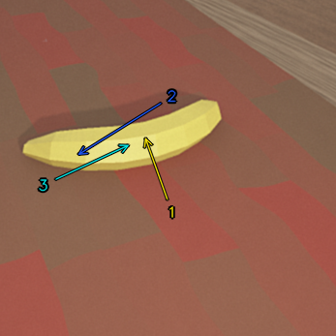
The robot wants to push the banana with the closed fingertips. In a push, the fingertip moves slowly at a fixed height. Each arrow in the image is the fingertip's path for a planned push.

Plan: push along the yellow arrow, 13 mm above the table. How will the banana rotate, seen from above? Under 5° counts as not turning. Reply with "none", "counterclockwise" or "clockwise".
none

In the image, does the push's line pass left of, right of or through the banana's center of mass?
Through it

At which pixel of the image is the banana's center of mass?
[142, 137]

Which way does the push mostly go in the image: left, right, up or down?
up

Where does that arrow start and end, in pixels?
From [167, 199] to [145, 138]
